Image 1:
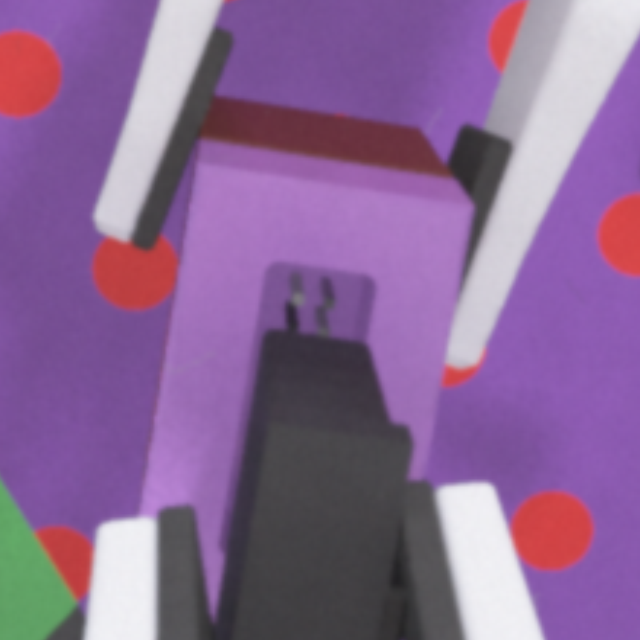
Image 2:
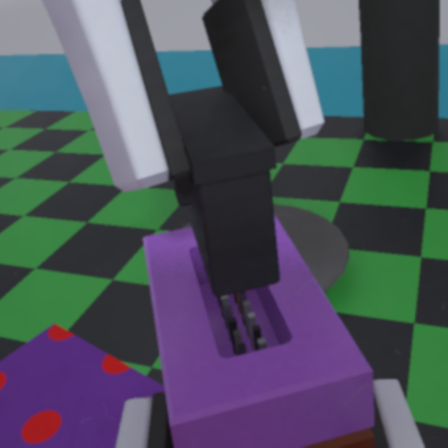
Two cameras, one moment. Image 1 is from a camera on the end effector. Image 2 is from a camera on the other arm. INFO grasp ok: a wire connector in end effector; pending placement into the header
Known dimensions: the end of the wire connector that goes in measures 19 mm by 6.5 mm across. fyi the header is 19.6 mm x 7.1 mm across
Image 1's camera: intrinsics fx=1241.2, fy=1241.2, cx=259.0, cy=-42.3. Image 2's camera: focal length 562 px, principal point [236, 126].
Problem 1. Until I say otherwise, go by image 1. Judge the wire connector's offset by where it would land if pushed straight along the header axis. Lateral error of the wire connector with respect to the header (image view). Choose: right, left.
Left
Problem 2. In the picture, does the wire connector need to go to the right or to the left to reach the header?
It needs to go to the right.
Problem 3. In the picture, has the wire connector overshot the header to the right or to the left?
It has overshot to the left.
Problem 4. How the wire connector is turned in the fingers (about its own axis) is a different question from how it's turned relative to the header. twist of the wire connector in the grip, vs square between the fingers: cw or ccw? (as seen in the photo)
cw
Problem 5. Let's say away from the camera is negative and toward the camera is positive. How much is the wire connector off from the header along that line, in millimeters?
-2.0 mm
